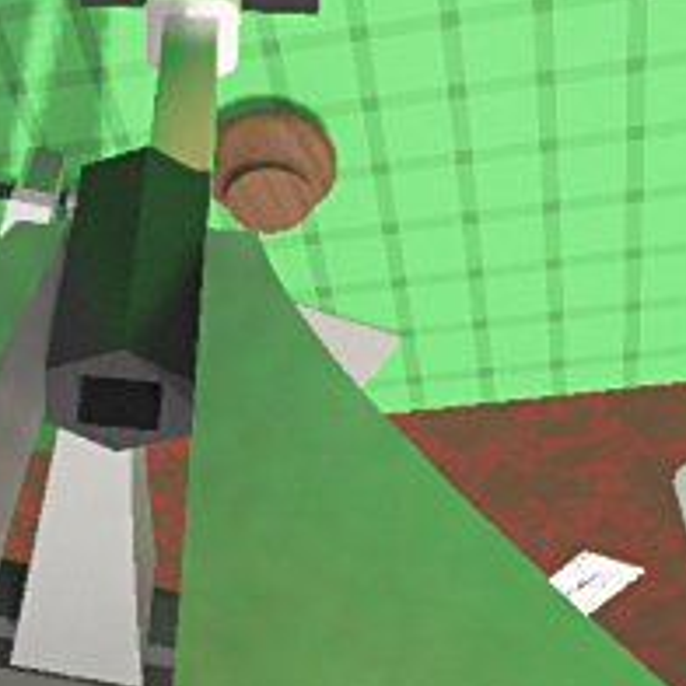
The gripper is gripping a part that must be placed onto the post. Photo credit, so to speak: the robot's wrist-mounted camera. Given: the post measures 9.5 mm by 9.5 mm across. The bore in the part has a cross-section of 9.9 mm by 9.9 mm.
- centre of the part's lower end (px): [144, 197]
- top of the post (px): [179, 193]
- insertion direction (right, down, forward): [0.03, -0.65, 0.76]
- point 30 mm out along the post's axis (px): [166, 350]
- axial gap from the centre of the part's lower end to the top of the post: 5.1 mm
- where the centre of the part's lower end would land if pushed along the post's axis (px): [147, 173]
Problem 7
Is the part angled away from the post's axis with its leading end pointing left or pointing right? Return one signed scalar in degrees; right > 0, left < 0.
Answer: 0
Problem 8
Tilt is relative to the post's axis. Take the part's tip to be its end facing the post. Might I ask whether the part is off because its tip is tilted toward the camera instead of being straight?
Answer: Yes
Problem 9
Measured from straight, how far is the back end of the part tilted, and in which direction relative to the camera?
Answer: 3°, away from the camera
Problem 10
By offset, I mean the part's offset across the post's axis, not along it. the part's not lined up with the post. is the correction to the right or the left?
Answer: to the right
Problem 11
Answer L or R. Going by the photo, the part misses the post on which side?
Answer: L
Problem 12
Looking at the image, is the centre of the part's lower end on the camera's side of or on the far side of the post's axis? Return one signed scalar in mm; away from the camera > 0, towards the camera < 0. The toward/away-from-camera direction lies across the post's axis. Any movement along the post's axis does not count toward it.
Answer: -3.2
